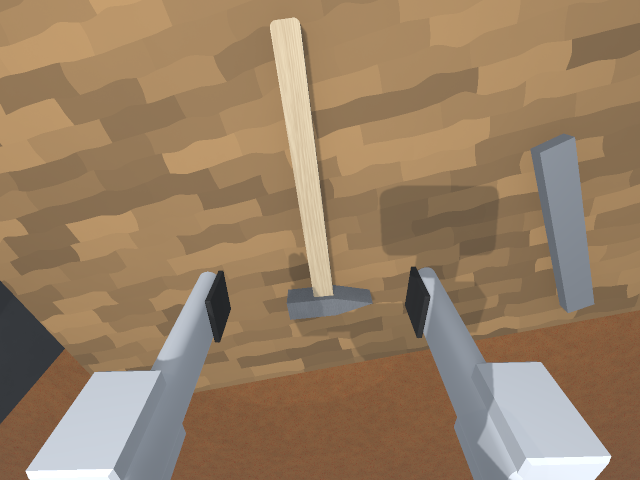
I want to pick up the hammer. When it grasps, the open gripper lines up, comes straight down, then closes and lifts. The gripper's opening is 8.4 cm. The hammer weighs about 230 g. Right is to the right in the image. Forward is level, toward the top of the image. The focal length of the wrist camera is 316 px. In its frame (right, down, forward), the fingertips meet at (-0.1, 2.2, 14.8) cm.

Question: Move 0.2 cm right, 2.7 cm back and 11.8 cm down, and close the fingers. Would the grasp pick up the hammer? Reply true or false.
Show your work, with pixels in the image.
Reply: Open fingertips: (268, 225) and (369, 224)
Their height above the table: 0.8 cm
Way in: clear.
The fingers overlap it by 0.7 cm from their tips.
Width at the pads: 1.8 cm
Once gripped, the pads press on it head-on.
Weight: about 230 g
Center of mass: (320, 286), 6.4 cm horizontally from the middle of where it's gripped
The pads can hold that.
Answer: true

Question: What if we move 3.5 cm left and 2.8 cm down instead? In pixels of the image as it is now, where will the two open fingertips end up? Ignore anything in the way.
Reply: (175, 257) and (330, 254)

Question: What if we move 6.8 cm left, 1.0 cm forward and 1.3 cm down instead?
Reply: (88, 257) and (263, 254)

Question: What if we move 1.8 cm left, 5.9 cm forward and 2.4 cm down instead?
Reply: (180, 148) and (371, 145)

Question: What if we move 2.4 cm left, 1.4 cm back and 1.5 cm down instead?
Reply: (193, 293) and (352, 289)

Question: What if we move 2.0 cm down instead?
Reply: (236, 265) and (397, 262)

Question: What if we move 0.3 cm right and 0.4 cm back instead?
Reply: (236, 297) and (413, 293)

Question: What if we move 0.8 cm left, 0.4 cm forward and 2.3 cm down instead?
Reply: (221, 255) and (381, 252)

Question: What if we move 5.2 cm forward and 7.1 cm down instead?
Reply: (244, 142) and (388, 139)
